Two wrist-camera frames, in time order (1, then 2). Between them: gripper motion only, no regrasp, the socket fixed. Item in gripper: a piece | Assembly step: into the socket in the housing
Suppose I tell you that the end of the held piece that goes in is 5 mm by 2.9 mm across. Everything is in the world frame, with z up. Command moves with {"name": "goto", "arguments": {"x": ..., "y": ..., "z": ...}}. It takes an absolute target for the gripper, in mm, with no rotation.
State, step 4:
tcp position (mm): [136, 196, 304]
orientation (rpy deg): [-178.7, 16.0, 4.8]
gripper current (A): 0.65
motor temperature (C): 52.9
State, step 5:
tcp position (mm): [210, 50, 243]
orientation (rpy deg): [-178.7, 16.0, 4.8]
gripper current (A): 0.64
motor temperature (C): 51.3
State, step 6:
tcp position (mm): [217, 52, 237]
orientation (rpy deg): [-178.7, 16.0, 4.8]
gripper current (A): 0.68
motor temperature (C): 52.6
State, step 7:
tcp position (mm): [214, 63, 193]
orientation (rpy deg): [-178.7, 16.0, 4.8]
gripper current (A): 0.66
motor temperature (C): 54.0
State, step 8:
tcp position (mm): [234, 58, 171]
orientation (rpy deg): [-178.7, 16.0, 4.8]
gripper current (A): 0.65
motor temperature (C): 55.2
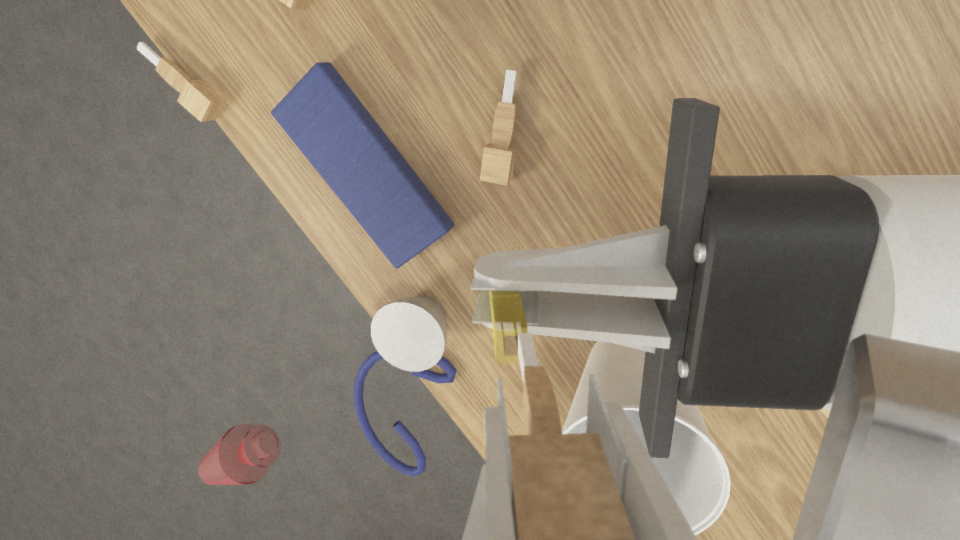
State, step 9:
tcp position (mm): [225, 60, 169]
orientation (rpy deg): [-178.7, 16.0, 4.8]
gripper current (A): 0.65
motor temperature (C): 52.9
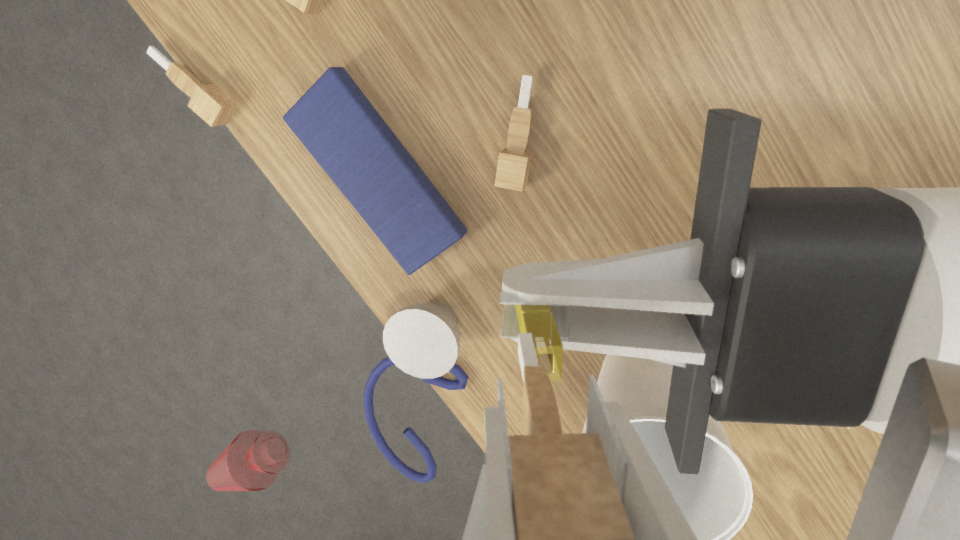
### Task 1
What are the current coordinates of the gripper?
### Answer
[225, 60, 169]
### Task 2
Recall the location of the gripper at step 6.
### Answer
[217, 52, 237]
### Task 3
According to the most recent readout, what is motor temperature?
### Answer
52.9 C
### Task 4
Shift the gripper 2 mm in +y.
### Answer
{"name": "goto", "arguments": {"x": 225, "y": 62, "z": 169}}
